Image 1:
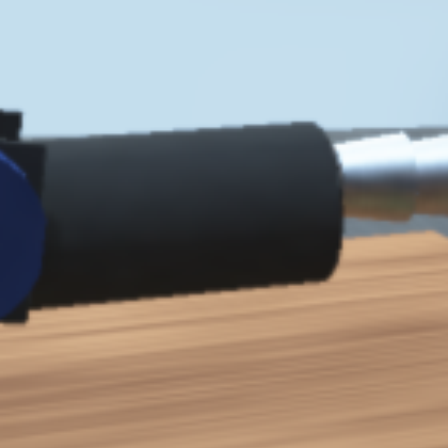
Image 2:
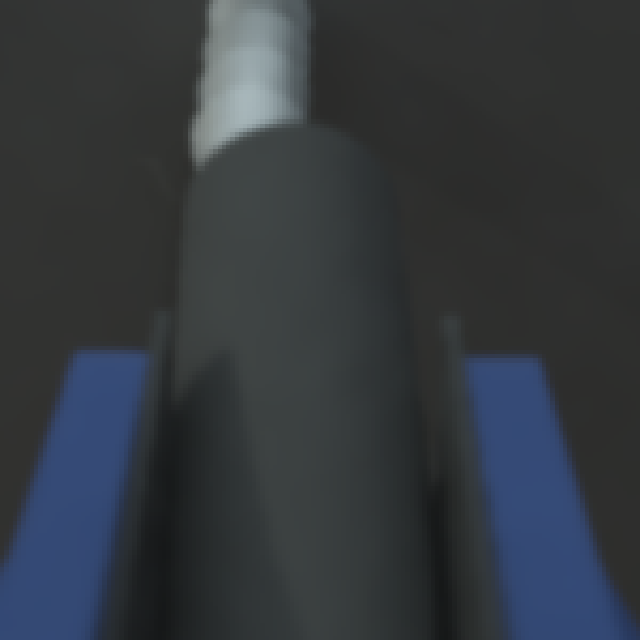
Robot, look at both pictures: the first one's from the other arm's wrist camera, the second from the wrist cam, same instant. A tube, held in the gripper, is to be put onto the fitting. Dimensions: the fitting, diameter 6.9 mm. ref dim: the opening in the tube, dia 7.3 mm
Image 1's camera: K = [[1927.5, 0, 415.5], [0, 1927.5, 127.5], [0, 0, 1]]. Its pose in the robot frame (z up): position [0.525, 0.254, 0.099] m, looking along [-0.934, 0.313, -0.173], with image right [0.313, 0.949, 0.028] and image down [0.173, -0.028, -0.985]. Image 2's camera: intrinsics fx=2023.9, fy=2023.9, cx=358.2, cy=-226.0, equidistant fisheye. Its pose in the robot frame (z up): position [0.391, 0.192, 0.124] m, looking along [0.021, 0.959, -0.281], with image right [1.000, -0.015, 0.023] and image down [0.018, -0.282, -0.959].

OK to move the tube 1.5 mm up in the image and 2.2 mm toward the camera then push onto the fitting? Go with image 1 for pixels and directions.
No. That move goes the wrong way. Swing the tube's back end 2° up in the image, pivoting on its leading end. Shift the tube 1.5 mm up in the image and 2.2 mm away from the camera. Then slide it straight on.
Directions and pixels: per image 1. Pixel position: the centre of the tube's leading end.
(320, 201)
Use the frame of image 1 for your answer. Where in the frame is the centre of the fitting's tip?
(333, 180)
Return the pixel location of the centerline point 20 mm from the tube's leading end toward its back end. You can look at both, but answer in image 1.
(49, 223)
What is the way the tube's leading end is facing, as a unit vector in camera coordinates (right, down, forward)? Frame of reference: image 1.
[0.94, -0.07, 0.33]
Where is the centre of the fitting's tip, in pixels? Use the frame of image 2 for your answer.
(247, 182)
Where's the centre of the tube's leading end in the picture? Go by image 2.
(291, 212)
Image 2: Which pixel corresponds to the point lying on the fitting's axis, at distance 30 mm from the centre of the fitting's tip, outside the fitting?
(224, 499)
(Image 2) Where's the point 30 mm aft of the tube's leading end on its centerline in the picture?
(301, 560)
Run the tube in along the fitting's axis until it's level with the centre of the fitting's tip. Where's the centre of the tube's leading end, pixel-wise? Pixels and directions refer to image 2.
(291, 198)
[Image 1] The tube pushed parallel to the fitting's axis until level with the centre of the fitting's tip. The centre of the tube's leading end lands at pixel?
(342, 200)
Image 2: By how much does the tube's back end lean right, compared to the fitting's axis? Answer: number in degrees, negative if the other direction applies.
2
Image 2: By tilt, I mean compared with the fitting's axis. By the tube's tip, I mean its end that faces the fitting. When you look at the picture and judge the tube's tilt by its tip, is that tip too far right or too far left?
The tip is too far left.
